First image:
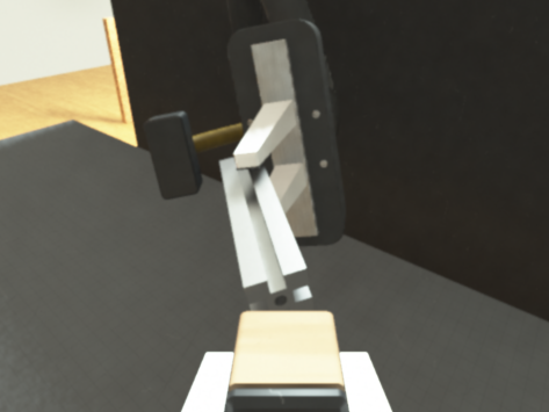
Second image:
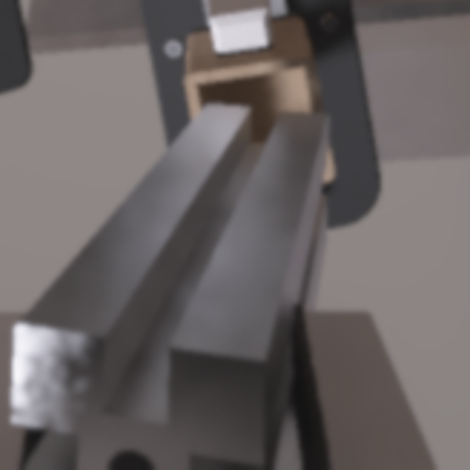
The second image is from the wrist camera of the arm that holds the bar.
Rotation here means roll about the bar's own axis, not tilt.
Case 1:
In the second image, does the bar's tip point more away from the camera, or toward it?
Away
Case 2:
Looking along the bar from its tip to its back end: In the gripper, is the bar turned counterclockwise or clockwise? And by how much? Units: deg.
Counterclockwise, 3 degrees
